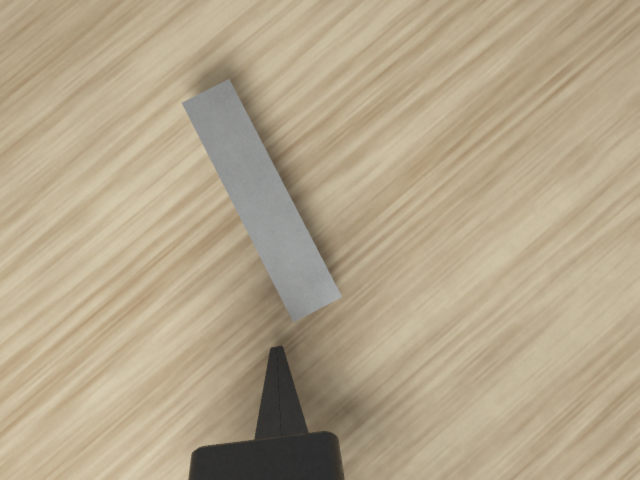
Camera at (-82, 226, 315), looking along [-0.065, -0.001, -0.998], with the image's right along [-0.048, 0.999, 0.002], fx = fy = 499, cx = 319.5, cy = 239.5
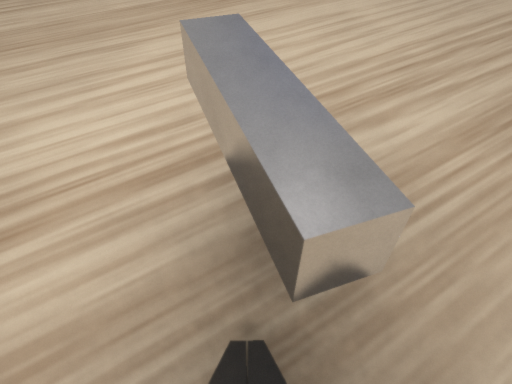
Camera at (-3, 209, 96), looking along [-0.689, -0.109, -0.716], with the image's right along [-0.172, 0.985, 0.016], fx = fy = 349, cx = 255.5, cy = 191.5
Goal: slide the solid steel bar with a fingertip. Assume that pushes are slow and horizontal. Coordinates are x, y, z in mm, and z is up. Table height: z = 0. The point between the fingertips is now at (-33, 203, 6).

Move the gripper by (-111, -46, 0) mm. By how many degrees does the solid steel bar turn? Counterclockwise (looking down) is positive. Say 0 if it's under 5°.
0

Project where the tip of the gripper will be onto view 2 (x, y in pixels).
(197, 100)
